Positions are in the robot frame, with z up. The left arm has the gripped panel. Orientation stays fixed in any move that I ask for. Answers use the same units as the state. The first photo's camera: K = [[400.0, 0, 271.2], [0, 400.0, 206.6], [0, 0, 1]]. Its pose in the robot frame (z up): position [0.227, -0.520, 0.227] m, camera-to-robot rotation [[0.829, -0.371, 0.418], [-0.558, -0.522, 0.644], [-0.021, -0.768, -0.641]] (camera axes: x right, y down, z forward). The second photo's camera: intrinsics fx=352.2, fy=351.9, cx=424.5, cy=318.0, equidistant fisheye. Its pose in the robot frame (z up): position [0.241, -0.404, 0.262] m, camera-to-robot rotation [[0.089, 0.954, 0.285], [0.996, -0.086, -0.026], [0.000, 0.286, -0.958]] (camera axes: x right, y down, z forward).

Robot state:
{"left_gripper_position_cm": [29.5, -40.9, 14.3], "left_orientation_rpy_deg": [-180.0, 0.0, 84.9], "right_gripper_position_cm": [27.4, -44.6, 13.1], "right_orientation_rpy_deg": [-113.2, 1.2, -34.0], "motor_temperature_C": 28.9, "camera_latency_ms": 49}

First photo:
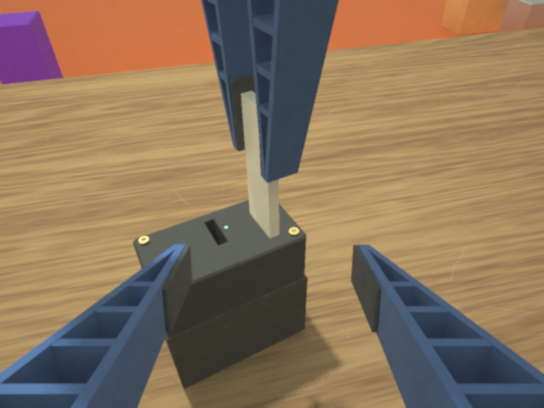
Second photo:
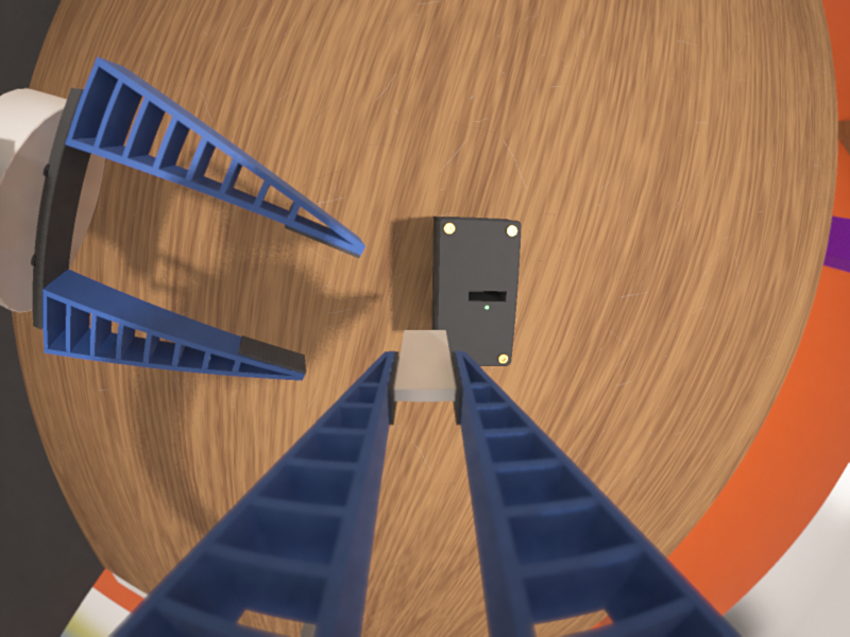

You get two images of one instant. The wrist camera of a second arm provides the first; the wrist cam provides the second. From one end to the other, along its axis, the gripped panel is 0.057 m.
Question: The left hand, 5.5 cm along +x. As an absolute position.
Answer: [35.0, -40.9, 14.3]
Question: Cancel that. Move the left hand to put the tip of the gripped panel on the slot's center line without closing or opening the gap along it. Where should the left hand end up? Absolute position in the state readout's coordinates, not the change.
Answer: [28.6, -37.5, 14.3]
